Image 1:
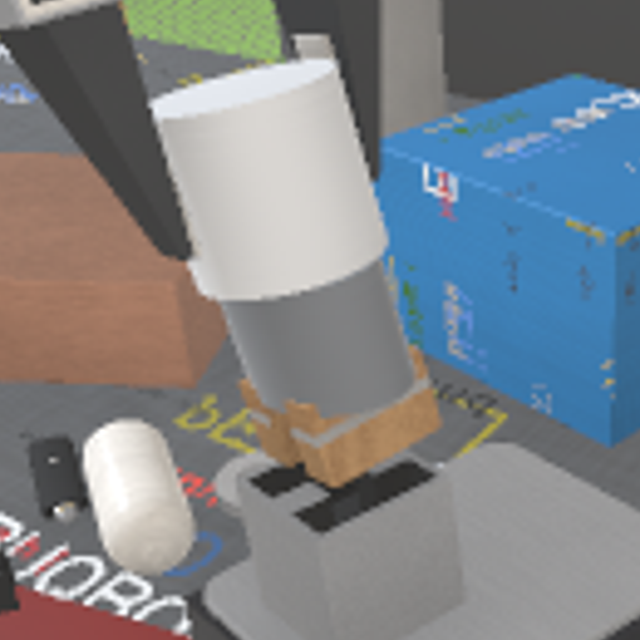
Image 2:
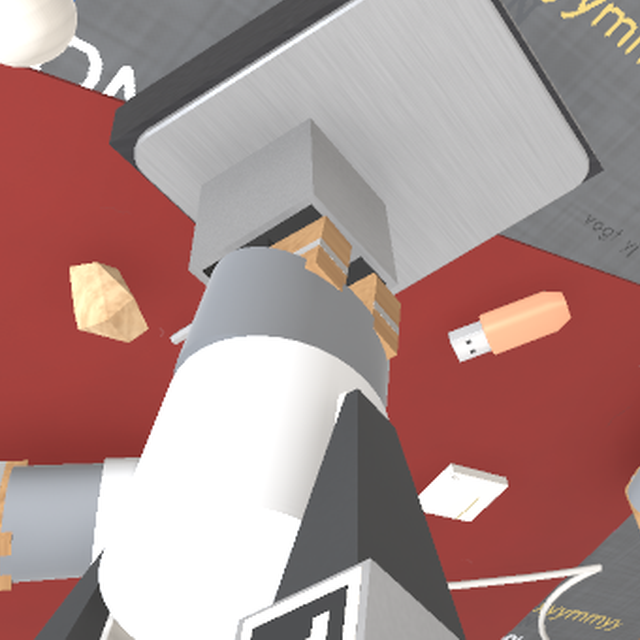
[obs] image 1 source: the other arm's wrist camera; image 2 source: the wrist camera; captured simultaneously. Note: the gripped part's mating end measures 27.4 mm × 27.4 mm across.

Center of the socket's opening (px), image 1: (341, 478)
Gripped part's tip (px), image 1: (353, 443)
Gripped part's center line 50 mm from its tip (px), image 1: (276, 214)
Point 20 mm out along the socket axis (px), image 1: (326, 394)
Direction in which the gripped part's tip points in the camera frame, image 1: [0.22, 0.86, 0.46]
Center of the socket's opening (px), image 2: (297, 277)
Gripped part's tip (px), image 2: (312, 285)
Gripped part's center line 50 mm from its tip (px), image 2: (272, 467)
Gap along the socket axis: 6 mm
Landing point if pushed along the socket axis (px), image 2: (312, 266)
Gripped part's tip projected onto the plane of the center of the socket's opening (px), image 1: (357, 469)
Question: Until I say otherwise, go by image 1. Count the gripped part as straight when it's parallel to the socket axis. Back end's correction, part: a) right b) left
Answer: a
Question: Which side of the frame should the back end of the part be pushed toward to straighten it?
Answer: Right
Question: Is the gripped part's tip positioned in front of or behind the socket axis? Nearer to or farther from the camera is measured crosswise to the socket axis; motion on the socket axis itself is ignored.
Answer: Behind
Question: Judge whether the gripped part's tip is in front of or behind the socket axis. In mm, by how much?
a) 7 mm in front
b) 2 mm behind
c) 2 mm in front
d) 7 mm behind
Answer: b
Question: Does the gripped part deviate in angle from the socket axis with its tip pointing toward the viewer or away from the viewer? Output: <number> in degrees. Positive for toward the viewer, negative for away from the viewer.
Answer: 5
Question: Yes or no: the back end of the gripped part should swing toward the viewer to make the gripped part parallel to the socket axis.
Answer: Yes
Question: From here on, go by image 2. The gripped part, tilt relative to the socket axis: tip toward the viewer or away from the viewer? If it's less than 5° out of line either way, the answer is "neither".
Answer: neither
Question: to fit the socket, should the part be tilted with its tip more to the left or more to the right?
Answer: left
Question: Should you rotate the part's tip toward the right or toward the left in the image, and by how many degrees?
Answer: Toward the left, 9°
